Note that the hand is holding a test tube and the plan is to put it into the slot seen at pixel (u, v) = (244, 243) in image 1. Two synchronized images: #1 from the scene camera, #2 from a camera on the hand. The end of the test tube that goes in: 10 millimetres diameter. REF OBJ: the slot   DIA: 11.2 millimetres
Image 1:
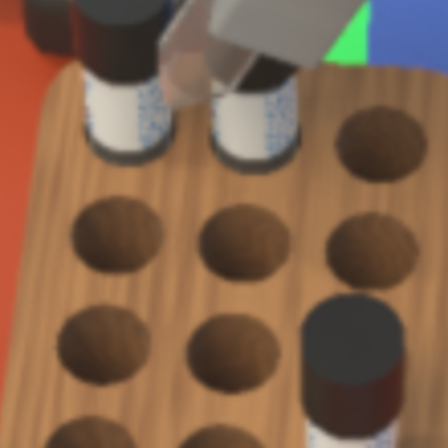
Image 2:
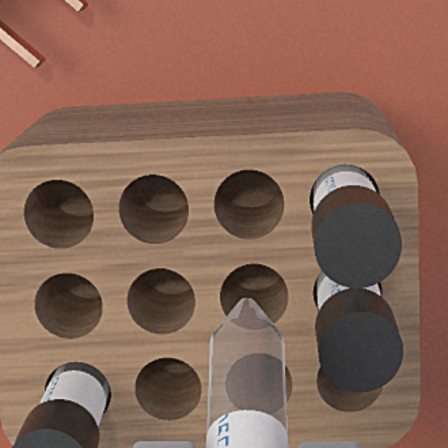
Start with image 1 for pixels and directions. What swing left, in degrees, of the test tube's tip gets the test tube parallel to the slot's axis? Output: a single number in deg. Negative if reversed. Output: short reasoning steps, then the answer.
Tip at [173, 99]
10 mm back along its center line: [202, 56]
If it were straight, that would be at [170, 50]
The difference has a component of 31.9 px right
At about 8.88 px/mm, that's 31.9 / 8.88 = 3.6 mm
Its tail end leans asin(3.6 / 10) = 21° that way, so its tip points left
Answer: -21

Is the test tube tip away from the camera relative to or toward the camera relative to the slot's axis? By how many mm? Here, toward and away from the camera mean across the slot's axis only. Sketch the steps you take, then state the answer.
Image 1: tip at [173, 99], slot at [244, 243]
Image 2: tip at [247, 305], slot at [254, 297]
Let g be the gap along the axis, d the offset away from image 1's camera, and s the offset to the right in image 1
s ≈ -7.6 mm
In image 1 it looks 16.7 mm out along the axis: 0.53 g + 0.85 d + 0.01 s = 16.7
In image 2 it looks -1.0 mm across the axis (right is positive): 0.98 d + 0.21 s = -1.0
Solving: g = 30.7 mm, d = 0.6 mm
Answer: away, 0.6 mm

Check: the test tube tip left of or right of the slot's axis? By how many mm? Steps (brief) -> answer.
Tip at [173, 99], slot at [244, 243]
Gap along the axis ≈ 30.6 mm
Pushed straight in, it lands at [180, 241]
Its miss has a component of 63.8 px left
Scale that way ≈ 8.39 px/mm
Offset = 63.8 / 8.39 = 7.6 mm
Answer: left, 7.6 mm

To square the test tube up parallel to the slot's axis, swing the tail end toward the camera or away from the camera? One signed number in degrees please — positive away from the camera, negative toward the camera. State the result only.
+3
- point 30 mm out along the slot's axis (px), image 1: [239, 104]
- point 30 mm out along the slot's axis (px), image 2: [252, 355]
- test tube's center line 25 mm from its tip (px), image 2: [247, 428]
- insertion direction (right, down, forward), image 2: [0.01, -0.34, 0.94]
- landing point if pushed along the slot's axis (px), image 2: [249, 251]
